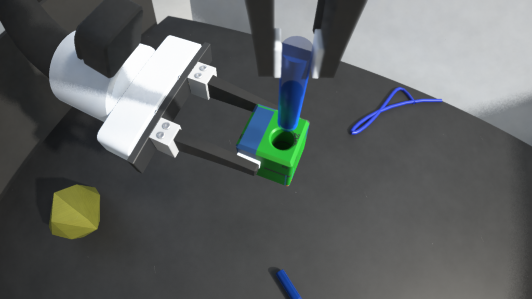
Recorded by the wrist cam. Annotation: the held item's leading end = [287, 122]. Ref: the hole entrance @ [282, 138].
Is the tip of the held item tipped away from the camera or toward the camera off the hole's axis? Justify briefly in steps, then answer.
If it were straight, the held item would be seen about 31° from end-on
It's seen about 21° from end-on
Its rear end leans 31 - 21 = 10° toward the camera, so its tip points away from the camera
Final answer: Away
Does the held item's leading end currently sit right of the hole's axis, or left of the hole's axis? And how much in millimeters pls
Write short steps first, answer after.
Tip at [287, 122], hole at [282, 138]
Gap along the axis ≈ 22.7 mm
Pushed straight in, it lands at [286, 139]
Its miss has a component of 3.5 px right
Scale that way ≈ 1.51 px/mm
Offset = 3.5 / 1.51 = 2.3 mm
Final answer: Right, 2.3 mm
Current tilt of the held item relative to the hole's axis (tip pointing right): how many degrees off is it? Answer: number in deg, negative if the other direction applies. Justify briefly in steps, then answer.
Tip at [287, 122]
50 mm back along its center line: [293, 81]
If it were straight, that would be at [292, 66]
The difference has a component of 1.8 px right
At about 2.26 px/mm, that's 1.8 / 2.26 = 0.8 mm
Its rear end leans asin(0.8 / 50) = 1° that way, so its tip points left
Final answer: -1
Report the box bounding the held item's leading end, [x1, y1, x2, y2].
[278, 114, 296, 131]
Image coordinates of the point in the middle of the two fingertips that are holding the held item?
[295, 67]
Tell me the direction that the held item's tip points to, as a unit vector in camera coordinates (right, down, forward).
[0.02, 0.27, 0.96]
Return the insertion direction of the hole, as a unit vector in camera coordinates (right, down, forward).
[0.02, 0.43, 0.90]
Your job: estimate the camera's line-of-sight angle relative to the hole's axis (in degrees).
28°
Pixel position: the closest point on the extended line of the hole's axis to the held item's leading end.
[283, 121]
